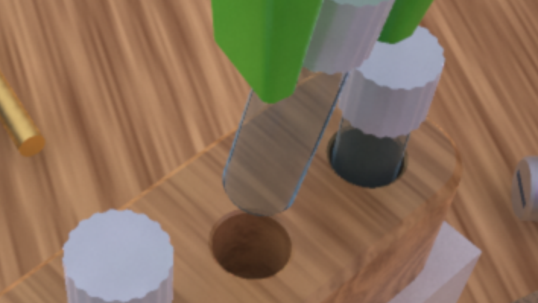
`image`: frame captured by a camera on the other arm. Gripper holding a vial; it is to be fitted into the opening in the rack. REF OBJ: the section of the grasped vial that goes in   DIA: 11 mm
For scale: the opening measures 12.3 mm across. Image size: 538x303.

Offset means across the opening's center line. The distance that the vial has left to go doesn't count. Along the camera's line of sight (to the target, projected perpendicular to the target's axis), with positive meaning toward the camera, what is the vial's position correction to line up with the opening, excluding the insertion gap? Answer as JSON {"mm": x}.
{"mm": 2.4}
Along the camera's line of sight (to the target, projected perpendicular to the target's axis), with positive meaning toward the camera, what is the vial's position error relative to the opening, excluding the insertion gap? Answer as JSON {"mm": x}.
{"mm": -2.4}
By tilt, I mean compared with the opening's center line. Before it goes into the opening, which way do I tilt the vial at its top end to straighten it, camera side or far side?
Camera side
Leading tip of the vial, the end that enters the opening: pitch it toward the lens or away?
Away
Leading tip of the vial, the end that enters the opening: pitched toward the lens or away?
Toward the lens
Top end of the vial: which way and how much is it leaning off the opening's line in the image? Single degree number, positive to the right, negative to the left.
8°
